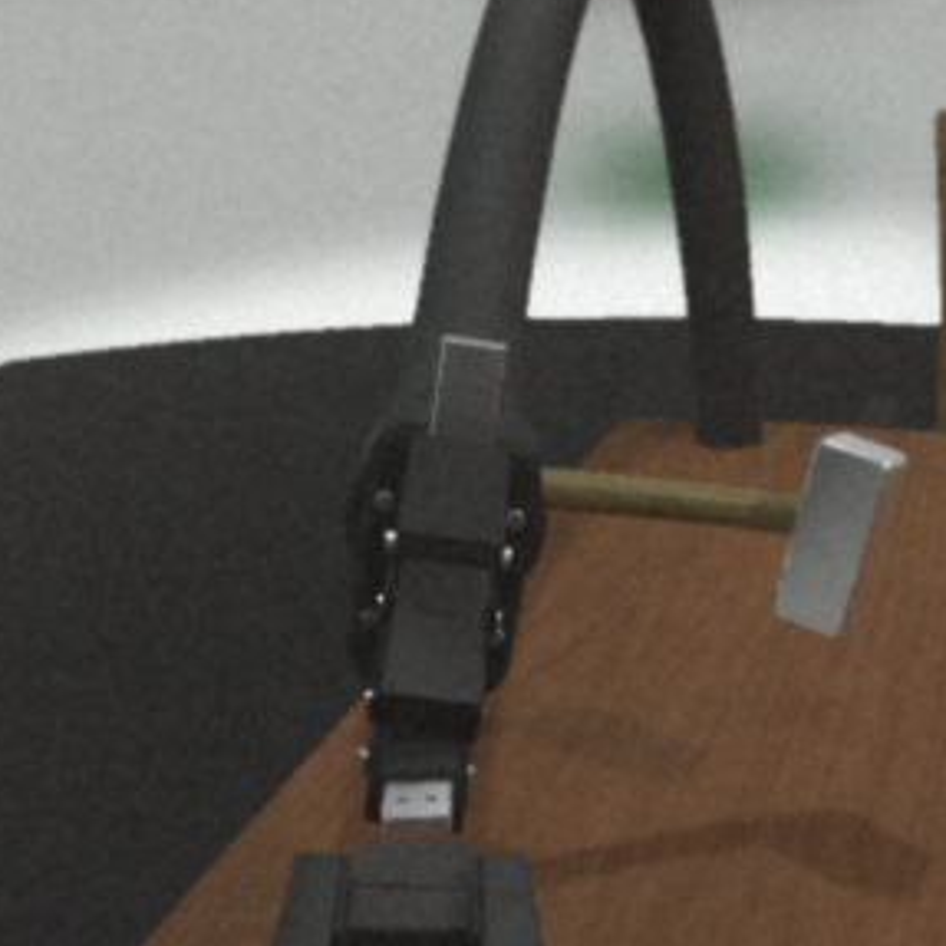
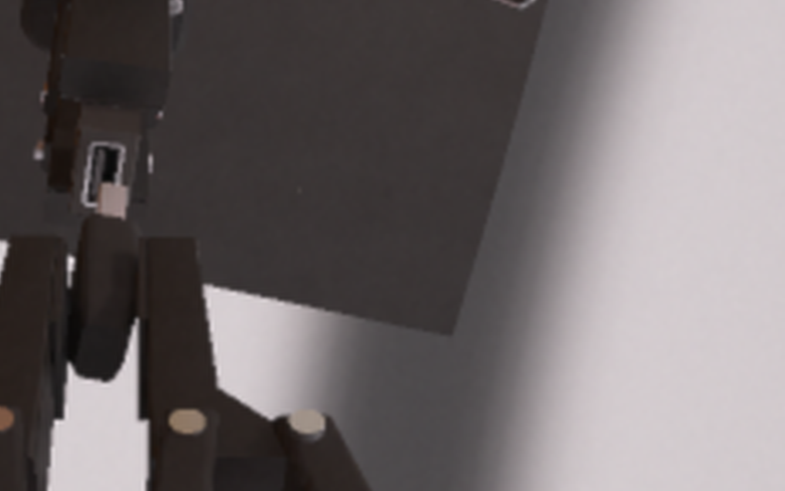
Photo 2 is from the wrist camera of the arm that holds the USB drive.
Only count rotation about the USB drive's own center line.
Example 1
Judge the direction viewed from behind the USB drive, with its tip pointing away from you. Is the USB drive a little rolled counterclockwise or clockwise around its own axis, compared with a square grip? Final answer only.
Clockwise
